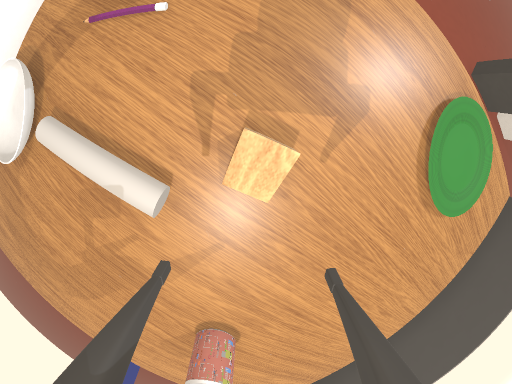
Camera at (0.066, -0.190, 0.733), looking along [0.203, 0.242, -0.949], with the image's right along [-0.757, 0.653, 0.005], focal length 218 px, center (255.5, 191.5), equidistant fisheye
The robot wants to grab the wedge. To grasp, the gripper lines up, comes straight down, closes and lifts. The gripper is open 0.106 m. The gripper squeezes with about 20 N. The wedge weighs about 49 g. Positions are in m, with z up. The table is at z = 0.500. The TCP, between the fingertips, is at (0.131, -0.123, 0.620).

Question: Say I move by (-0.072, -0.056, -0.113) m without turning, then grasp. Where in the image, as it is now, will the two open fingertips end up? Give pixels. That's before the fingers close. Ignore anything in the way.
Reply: (216, 124) and (317, 130)

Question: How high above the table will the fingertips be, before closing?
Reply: 0.007 m

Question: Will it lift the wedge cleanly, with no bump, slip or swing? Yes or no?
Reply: No

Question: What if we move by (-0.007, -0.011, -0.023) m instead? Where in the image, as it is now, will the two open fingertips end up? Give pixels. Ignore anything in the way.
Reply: (174, 233) and (316, 240)

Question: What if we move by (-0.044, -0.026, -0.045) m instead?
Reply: (201, 179) and (336, 185)

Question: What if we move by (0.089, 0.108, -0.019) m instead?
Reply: (207, 348) and (300, 350)

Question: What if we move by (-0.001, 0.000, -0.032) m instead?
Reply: (184, 241) and (315, 246)
